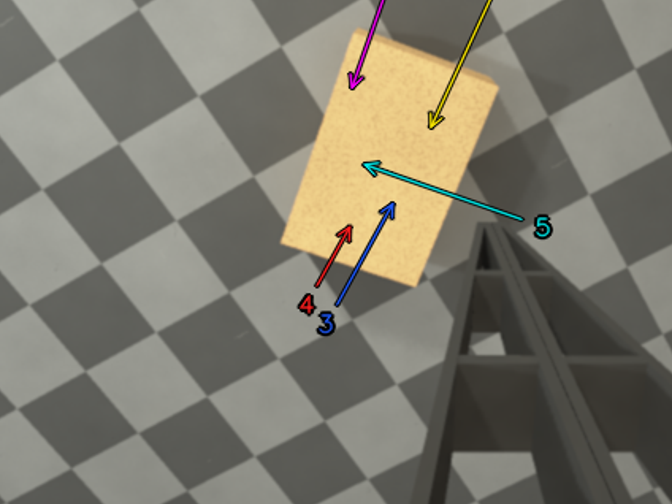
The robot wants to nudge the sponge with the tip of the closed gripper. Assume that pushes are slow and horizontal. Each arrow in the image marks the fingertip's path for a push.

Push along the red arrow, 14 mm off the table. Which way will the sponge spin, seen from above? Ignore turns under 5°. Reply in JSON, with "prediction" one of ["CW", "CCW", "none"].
{"prediction": "none"}
